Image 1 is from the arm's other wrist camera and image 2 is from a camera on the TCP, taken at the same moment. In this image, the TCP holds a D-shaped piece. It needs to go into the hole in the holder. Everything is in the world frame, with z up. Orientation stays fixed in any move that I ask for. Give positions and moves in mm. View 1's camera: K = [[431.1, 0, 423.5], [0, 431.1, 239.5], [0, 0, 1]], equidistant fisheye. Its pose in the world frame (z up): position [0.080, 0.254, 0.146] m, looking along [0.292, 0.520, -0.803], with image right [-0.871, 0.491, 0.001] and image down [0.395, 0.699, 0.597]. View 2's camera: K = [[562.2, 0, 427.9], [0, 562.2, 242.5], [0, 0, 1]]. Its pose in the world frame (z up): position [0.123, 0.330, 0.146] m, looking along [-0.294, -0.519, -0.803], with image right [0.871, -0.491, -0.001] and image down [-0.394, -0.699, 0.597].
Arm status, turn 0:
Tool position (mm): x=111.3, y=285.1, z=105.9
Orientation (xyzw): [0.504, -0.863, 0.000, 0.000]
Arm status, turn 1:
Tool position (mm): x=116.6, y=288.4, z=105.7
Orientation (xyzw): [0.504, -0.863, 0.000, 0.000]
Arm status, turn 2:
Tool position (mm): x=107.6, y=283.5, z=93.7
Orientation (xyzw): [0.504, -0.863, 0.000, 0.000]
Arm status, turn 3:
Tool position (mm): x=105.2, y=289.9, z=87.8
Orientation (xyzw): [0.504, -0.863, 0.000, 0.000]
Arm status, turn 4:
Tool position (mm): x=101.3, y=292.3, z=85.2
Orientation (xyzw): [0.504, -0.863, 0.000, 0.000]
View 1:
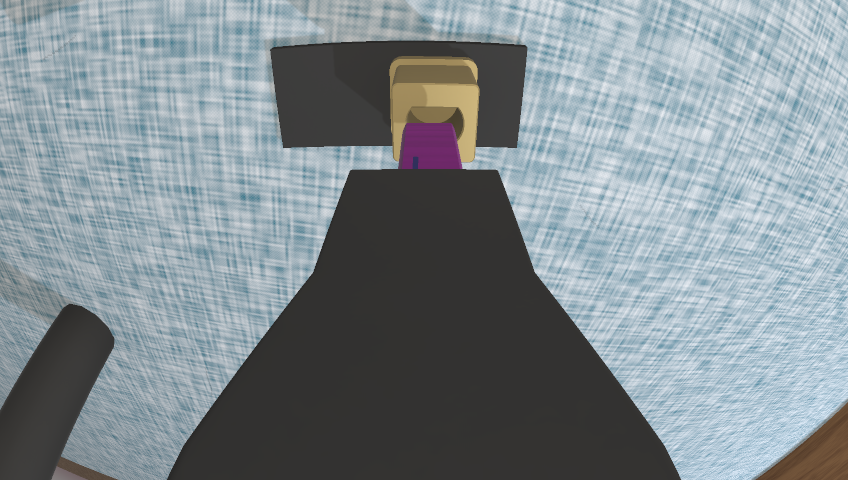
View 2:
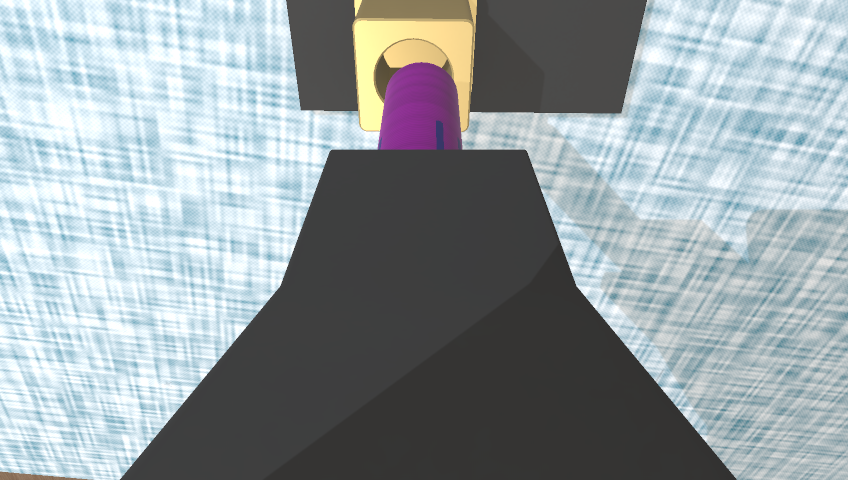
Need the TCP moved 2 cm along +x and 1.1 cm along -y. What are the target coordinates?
x=121.3, y=281.3, z=85.2

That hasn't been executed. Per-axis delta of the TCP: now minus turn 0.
x=-10.0, y=7.2, z=-20.7

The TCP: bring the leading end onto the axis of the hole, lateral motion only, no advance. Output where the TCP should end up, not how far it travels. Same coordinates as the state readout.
x=99.8, y=293.2, z=85.2
